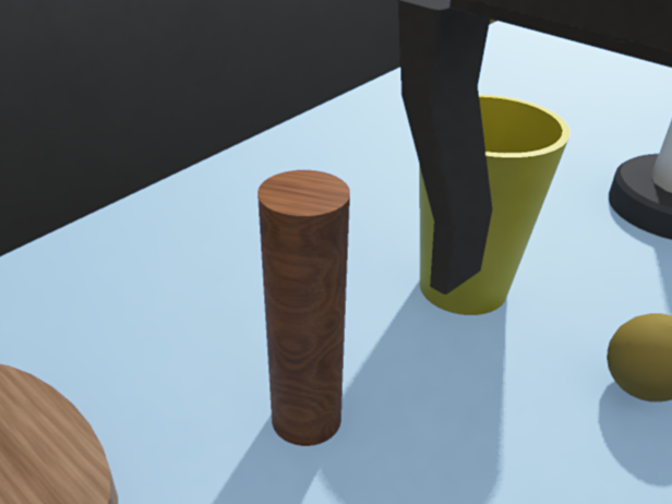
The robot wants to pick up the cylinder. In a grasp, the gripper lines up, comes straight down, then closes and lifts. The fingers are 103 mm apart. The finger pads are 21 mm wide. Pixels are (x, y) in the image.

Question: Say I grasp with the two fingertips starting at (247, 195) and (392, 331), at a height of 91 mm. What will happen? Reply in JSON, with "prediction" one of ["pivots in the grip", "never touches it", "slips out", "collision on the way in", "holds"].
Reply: {"prediction": "holds"}
